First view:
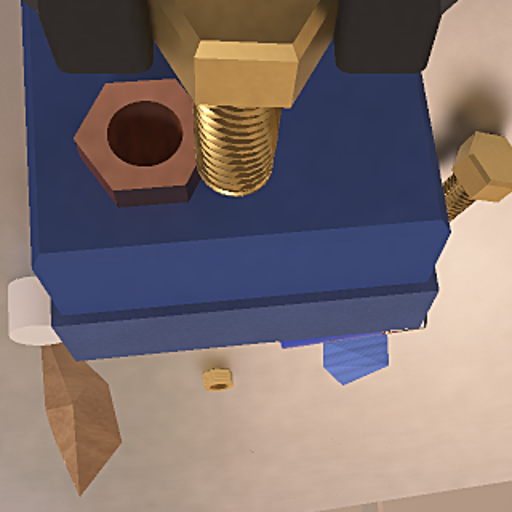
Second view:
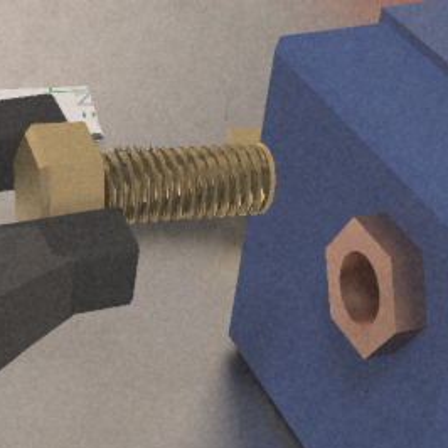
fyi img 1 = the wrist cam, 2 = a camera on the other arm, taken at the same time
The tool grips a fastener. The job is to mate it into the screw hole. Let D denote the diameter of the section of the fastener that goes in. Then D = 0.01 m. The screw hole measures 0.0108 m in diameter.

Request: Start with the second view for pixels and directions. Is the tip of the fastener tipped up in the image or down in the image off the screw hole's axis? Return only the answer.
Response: down

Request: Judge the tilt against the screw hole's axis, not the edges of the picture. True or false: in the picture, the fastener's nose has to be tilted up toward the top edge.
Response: True

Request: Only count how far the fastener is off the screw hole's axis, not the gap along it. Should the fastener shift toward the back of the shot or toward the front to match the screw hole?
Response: Toward the front

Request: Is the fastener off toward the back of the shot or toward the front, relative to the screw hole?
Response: Toward the back

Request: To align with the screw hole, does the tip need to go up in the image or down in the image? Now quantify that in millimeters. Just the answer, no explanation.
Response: 17.3 mm down

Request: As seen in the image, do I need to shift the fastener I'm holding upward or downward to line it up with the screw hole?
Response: downward
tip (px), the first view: (234, 162)
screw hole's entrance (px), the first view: (145, 133)
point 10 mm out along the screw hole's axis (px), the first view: (134, 89)
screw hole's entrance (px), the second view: (359, 289)
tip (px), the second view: (261, 178)
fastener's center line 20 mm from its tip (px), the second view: (123, 187)
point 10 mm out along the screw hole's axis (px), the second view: (294, 301)
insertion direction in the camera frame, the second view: [0.96, -0.19, 0.23]
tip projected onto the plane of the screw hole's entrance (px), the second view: (335, 166)
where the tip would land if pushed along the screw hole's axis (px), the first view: (237, 206)

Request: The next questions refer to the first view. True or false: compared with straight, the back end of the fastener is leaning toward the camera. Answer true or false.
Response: true

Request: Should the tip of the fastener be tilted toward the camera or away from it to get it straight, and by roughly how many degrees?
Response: Toward the camera, 3°

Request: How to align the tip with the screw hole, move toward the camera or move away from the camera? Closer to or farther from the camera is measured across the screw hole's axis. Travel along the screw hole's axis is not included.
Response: away

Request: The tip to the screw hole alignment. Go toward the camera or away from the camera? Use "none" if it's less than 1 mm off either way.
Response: away

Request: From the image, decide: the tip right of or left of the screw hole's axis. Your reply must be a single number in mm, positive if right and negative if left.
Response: 11.2

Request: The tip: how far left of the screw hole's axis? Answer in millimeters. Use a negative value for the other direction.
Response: -11.2
